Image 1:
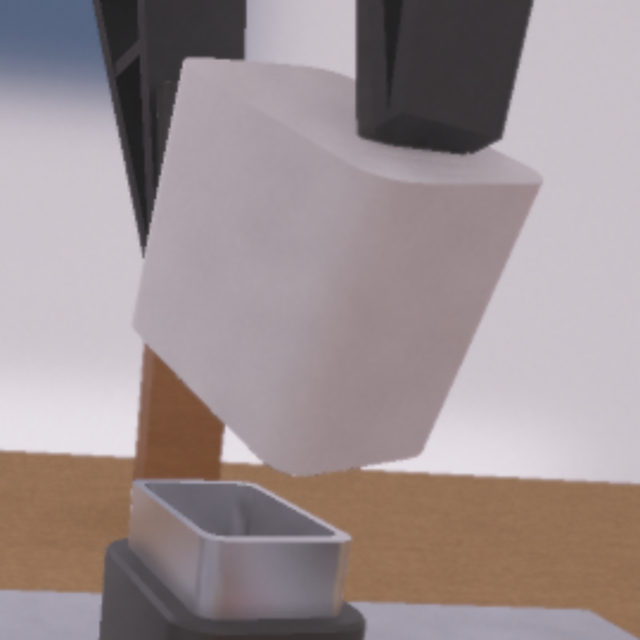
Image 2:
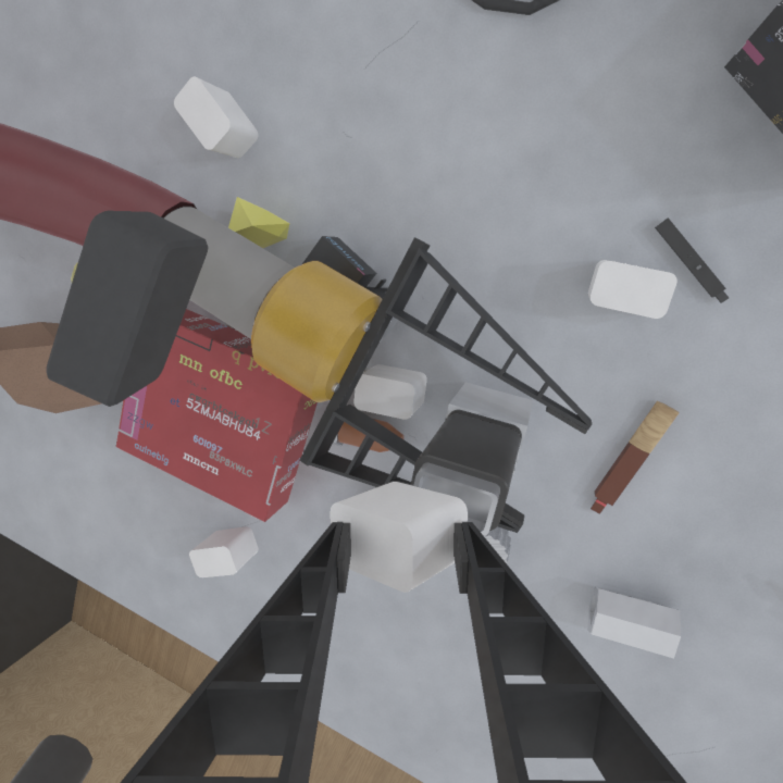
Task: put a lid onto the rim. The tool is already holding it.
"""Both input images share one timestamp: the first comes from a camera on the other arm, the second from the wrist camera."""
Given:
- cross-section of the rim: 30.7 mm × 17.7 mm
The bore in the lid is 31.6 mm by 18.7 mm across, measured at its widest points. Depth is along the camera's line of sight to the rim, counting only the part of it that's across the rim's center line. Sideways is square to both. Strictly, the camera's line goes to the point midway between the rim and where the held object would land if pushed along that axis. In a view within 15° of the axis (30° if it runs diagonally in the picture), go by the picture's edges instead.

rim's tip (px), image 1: [232, 507]
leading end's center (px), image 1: [269, 382]
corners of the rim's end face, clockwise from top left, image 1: [128, 479], [251, 481], [360, 541], [207, 541]
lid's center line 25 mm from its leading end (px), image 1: [340, 152]
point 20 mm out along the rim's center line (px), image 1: [250, 338]
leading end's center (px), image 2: [425, 518]
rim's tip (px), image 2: [452, 503]
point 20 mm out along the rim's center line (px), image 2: [440, 529]
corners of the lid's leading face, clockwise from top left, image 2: [388, 479], [468, 499], [467, 561], [388, 534]
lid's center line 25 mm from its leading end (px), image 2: [376, 541]
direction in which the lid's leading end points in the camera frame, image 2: [0.65, -0.11, 0.75]
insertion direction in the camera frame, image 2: [0.30, -0.24, 0.92]
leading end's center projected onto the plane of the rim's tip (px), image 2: [435, 498]
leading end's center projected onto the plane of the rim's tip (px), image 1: [253, 519]

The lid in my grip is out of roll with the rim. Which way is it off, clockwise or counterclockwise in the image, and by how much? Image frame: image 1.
Counterclockwise, by 14.9°.

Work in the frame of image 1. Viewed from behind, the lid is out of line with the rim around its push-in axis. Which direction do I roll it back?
Clockwise

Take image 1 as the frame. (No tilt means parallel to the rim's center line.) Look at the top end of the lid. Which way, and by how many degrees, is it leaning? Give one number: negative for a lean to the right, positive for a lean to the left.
-9.4°

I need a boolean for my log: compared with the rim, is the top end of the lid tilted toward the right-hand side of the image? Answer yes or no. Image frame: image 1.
yes

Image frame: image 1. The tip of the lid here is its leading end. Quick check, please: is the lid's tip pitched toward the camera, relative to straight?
No

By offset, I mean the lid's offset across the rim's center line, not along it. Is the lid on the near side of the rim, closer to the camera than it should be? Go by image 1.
Yes

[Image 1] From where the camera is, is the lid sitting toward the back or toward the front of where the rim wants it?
front
